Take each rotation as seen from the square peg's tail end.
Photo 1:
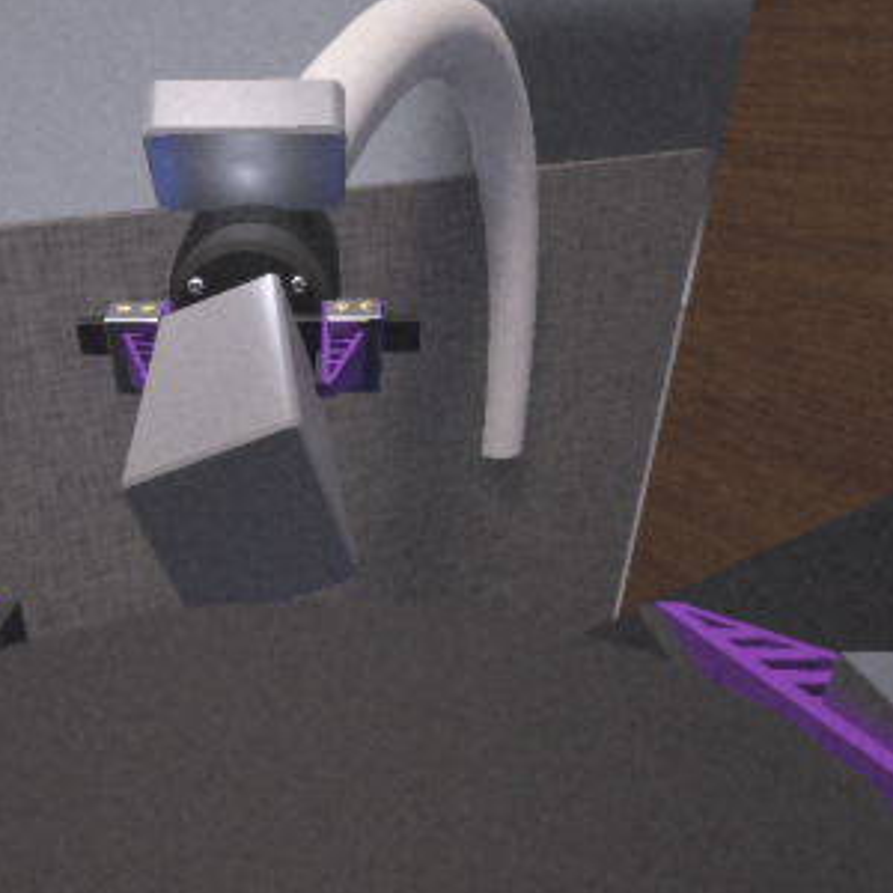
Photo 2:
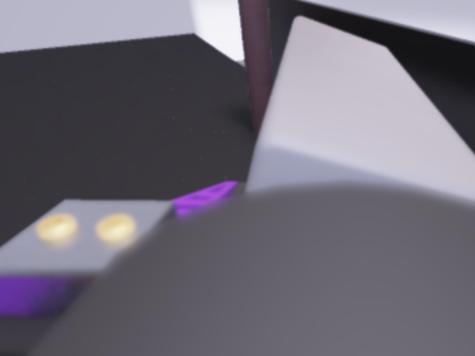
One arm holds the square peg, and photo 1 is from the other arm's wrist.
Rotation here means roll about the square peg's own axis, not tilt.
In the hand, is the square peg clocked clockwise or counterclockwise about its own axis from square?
clockwise
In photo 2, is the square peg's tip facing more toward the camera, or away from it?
away
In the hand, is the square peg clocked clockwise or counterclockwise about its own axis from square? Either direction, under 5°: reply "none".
clockwise
